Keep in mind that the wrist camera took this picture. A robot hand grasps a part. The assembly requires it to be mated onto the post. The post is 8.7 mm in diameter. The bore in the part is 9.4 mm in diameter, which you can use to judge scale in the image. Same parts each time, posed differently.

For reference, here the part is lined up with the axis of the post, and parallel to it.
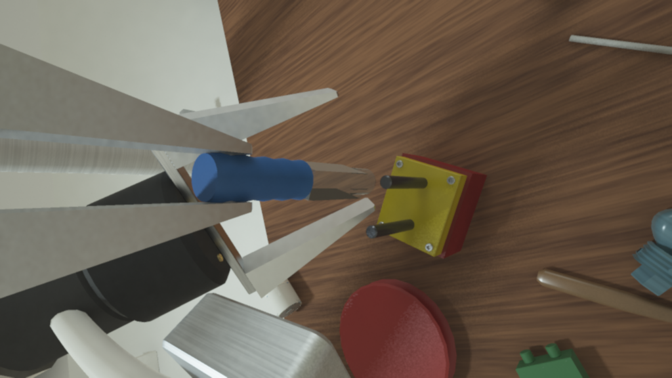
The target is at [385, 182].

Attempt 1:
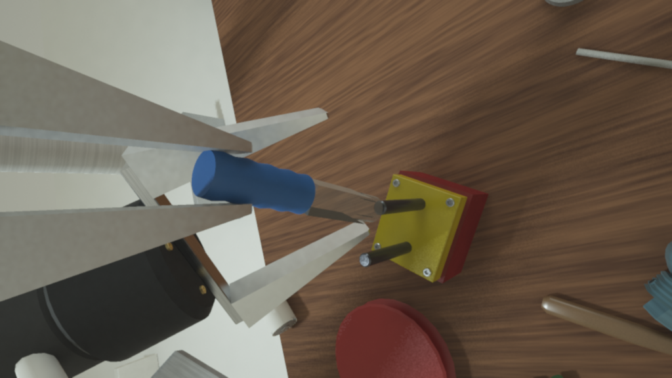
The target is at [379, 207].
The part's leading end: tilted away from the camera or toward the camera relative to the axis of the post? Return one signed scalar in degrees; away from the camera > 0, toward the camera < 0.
-2
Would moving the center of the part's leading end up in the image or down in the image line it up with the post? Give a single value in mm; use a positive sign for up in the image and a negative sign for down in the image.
0.4
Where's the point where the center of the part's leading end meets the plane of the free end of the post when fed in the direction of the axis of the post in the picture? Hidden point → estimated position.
[382, 208]

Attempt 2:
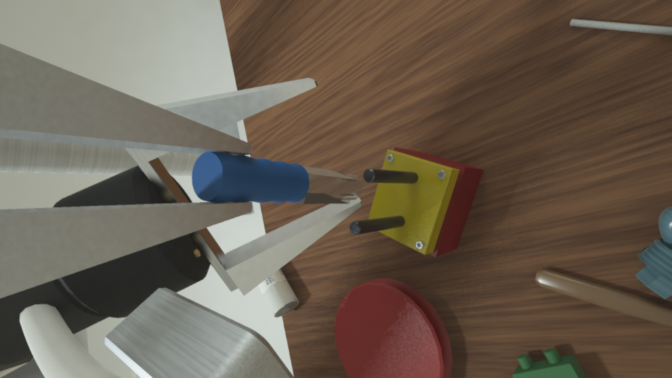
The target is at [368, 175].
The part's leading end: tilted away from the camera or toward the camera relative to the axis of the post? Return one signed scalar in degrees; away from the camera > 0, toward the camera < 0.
8
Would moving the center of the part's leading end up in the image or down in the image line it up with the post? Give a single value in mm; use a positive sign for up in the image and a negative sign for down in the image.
7.3
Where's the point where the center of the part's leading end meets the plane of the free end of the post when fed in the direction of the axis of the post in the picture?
[361, 187]

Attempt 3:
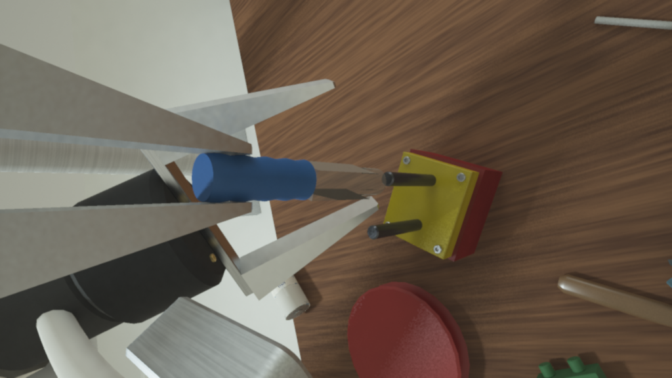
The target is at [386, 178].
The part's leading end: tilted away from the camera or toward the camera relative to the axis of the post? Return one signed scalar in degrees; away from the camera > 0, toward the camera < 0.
-2
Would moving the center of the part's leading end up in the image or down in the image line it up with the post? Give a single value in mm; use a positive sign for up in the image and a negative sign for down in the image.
1.8
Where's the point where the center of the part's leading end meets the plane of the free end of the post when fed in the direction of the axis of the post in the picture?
[386, 181]

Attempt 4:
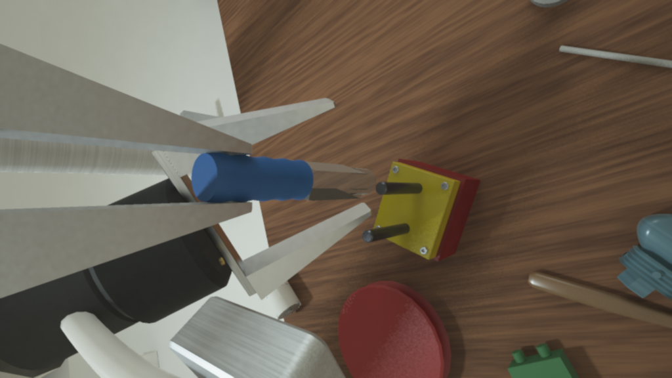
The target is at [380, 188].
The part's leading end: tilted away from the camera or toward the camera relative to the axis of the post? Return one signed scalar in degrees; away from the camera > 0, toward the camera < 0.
0
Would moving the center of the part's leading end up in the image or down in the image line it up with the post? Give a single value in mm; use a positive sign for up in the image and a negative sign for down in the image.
-4.1
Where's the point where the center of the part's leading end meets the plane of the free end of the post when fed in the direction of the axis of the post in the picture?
[389, 182]

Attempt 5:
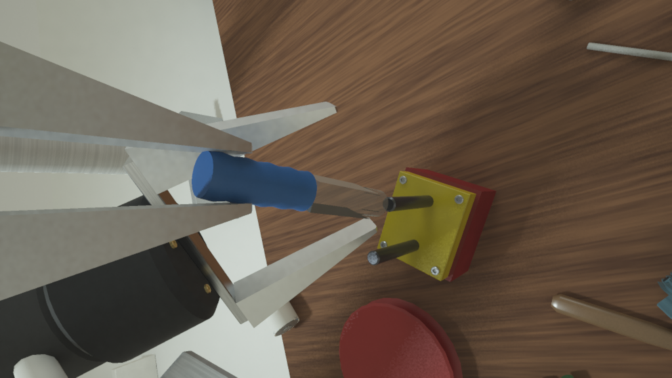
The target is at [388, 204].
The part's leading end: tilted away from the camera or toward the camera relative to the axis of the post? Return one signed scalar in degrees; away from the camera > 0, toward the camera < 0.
-6
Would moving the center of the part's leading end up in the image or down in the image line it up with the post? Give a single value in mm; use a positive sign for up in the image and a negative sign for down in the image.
-1.0
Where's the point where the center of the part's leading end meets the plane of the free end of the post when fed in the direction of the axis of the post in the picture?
[386, 202]

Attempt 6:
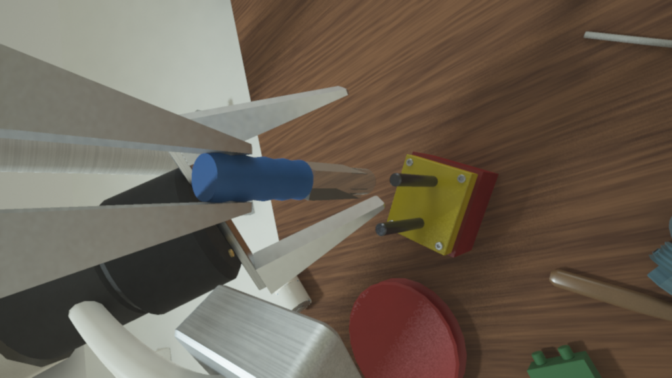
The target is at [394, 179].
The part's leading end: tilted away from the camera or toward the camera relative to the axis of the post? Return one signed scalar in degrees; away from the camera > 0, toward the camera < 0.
2
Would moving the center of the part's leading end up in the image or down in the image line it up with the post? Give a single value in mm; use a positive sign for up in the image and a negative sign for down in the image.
1.8
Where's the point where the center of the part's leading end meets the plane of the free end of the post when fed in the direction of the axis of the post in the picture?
[389, 182]

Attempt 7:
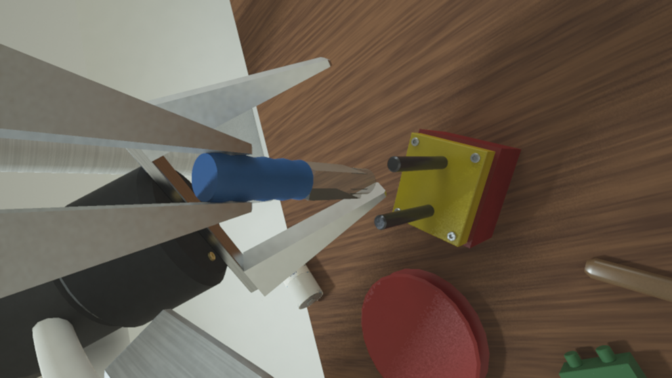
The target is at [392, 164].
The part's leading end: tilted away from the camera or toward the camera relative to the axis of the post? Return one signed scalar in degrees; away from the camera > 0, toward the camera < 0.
6
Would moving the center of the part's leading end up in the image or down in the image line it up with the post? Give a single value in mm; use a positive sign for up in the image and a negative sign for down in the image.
8.6
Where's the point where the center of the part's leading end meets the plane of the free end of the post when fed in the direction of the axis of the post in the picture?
[366, 181]
